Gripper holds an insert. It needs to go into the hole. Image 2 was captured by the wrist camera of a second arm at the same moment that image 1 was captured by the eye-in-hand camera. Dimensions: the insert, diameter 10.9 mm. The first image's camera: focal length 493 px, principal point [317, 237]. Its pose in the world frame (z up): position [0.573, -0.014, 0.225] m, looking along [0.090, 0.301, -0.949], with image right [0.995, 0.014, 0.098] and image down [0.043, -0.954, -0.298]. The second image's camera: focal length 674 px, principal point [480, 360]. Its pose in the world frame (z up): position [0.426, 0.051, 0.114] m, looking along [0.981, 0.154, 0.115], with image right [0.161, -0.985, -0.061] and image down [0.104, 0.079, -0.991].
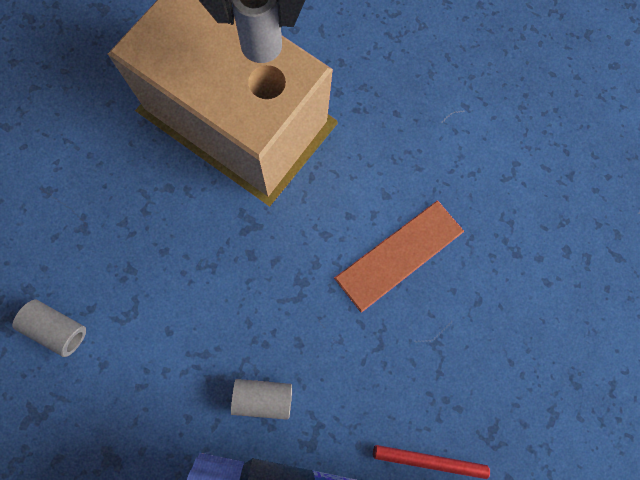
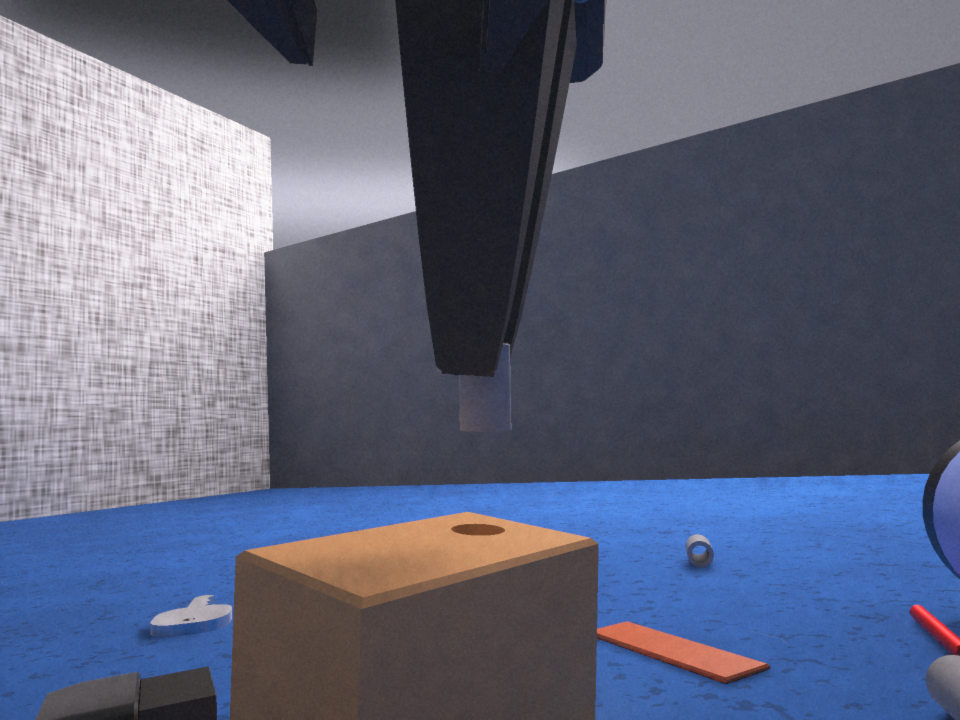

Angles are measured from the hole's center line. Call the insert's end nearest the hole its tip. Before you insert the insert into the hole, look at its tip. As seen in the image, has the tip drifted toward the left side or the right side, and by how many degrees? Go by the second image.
The right side, 2 degrees
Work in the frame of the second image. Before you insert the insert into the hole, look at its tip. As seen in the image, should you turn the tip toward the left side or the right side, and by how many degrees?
The left side, 2 degrees
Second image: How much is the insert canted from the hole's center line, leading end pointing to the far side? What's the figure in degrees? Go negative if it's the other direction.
0
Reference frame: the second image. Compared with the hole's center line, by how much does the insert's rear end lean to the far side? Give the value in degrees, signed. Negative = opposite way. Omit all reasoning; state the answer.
0
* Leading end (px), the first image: [261, 44]
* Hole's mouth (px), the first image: [267, 82]
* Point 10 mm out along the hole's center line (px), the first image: [264, 64]
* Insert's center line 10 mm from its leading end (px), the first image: [257, 19]
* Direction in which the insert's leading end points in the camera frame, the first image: [-0.02, 0.24, 0.97]
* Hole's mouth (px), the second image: [478, 529]
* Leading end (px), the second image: [485, 429]
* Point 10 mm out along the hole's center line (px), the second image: [479, 481]
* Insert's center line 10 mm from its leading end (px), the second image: [484, 382]
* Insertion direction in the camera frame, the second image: [-0.02, 1.00, -0.03]
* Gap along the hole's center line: 21 mm
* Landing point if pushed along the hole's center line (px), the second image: [483, 529]
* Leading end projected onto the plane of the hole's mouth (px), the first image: [267, 85]
